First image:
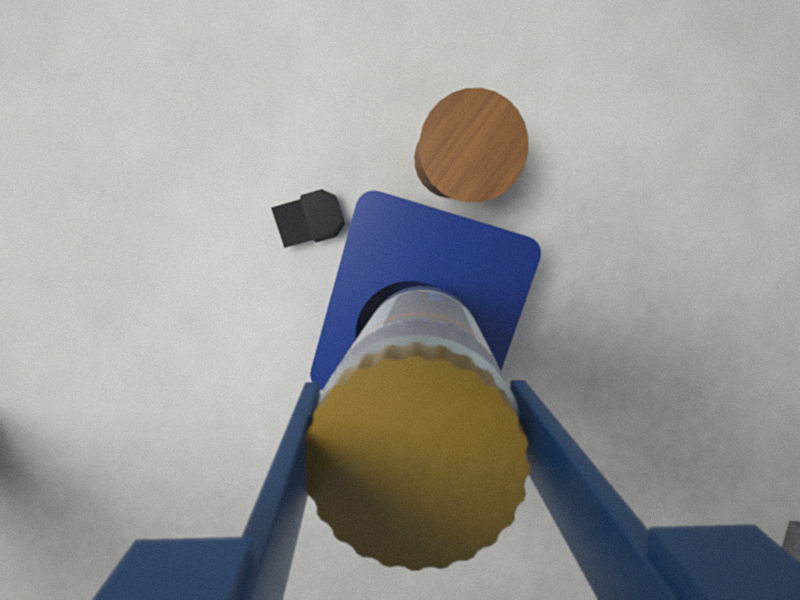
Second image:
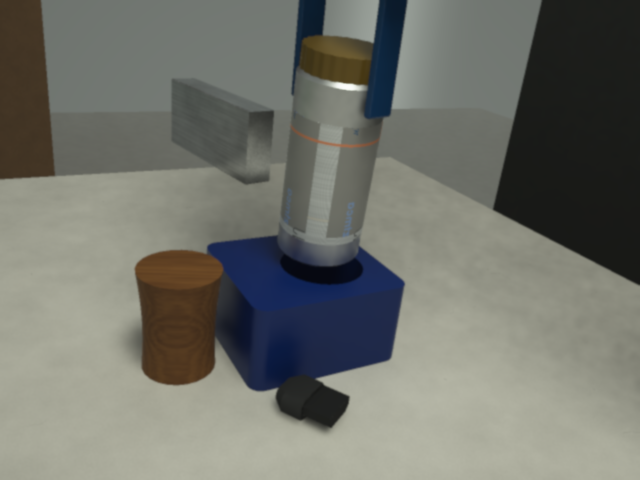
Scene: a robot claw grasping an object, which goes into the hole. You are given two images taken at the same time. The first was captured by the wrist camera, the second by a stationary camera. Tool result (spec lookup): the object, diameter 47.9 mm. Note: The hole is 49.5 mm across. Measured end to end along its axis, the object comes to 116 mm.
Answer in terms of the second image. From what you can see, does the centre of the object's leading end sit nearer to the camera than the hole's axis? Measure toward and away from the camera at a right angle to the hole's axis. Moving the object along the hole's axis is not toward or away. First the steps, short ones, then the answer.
The second image: leading end at [317, 246], hole at [321, 264]
The first image: leading end at [422, 340], hole at [409, 334]
Let g be the gap along the axis, d the offset away from the second image's camera, and s the offset to the right in the second image
s ≈ -3.7 mm
In the second image it looks 10.4 mm out along the axis: 0.9 g + 0.44 d = 10.4
In the first image it looks 3.8 mm out along the axis: 0.27 g + 0.84 d + 0.47 s = 3.8
Solving: g = 9.9 mm, d = 3.4 mm
So: no

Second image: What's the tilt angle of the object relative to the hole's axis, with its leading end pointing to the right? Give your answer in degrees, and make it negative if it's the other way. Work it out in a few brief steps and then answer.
Leading end at [317, 246]
50 mm back along its center line: [329, 168]
If it were straight, that would be at [326, 164]
The difference has a component of 3.2 px to the right
At about 1.81 px/mm, that's 3.2 / 1.81 = 1.8 mm
Its tail end leans asin(1.8 / 50) = 2° that way, so its leading end points to the left
So: -2

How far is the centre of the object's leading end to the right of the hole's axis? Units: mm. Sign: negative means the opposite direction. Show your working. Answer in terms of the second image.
Leading end at [317, 246], hole at [321, 264]
Gap along the axis ≈ 10.0 mm
Pushed straight in, it lands at [315, 261]
Its miss has a component of 6.3 px to the left
Scale that way ≈ 1.68 px/mm
Offset = 6.3 / 1.68 = 3.8 mm
So: -3.8

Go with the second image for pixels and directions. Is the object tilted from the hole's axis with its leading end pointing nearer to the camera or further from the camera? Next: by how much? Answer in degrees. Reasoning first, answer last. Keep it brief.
If it were straight, the object would be seen about 66° from end-on
It's seen about 59° from end-on
Its tail end leans 66 - 59 = 7° nearer to the camera, so its leading end points further from the camera
So: further, 7°
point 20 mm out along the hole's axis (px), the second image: [325, 233]
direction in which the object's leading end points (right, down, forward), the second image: [-0.13, 0.85, 0.50]
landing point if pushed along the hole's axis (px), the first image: [420, 334]
